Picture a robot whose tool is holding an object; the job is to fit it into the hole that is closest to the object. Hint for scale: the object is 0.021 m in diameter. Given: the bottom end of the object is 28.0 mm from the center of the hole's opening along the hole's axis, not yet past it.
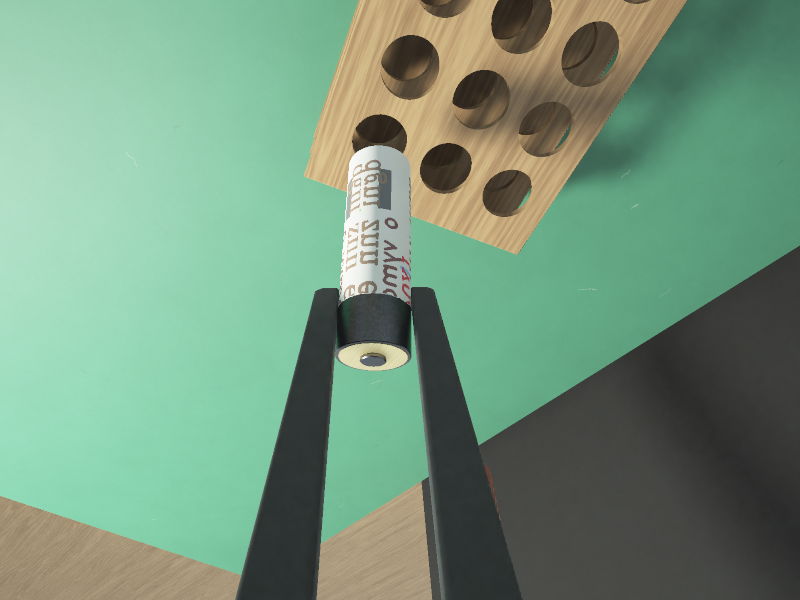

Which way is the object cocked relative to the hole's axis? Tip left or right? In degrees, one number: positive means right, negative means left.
3
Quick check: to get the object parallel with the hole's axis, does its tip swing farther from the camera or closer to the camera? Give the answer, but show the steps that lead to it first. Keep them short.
Tip at (379, 167)
50 mm back along its center line: (375, 294)
If it were straight, that would be at (383, 244)
The difference has a component of 57.5 px farther from the camera
At about 2.98 px/mm, that's 57.5 / 2.98 = 19.3 mm
Its tail end leans asin(19.3 / 50) = 23° that way, so its tip points closer to the camera
=> Farther
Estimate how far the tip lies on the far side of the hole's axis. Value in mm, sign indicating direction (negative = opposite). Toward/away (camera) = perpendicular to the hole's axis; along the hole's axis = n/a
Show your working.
Tip at (379, 167), hole at (380, 142)
Gap along the axis ≈ 28.0 mm
Pushed straight in, it lands at (378, 138)
Its miss has a component of 3.8 px closer to the camera
Scale that way ≈ 2.55 px/mm
Offset = 3.8 / 2.55 = 1.5 mm
=> -1.5
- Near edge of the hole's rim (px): (378, 114)
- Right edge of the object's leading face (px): (410, 168)
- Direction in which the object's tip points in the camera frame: [0.01, -0.87, 0.49]
